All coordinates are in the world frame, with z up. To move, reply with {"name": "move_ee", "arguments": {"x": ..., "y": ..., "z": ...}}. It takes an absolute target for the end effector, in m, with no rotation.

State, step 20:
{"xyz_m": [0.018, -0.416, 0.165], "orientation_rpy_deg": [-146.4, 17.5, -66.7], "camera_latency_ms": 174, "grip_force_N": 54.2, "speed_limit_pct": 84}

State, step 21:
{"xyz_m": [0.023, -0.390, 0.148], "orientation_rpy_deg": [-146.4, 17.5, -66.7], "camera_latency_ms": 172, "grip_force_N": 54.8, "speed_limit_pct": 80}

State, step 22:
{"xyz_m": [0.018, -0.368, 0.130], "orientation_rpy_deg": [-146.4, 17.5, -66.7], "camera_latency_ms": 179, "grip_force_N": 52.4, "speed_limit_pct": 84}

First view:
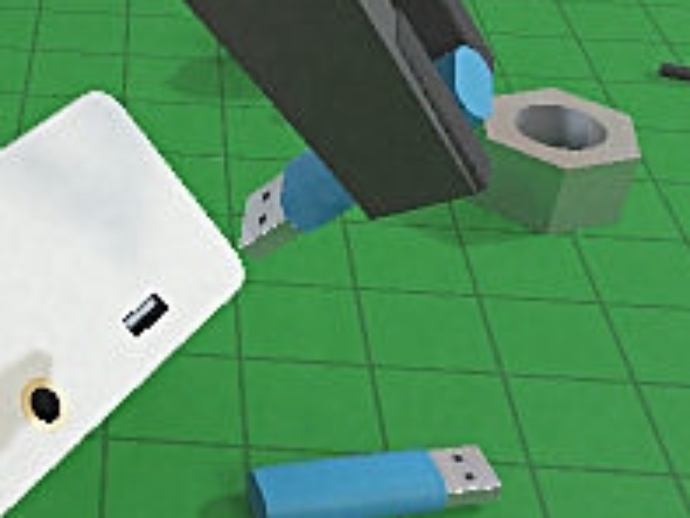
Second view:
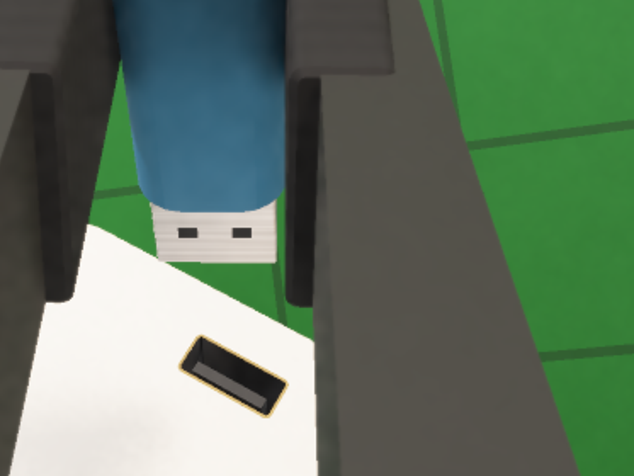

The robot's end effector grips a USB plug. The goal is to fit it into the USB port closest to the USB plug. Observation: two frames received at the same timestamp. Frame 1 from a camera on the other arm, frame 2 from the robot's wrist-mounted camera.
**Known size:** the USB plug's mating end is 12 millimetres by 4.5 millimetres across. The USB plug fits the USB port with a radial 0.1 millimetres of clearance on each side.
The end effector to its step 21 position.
{"name": "move_ee", "arguments": {"x": 0.023, "y": -0.390, "z": 0.148}}
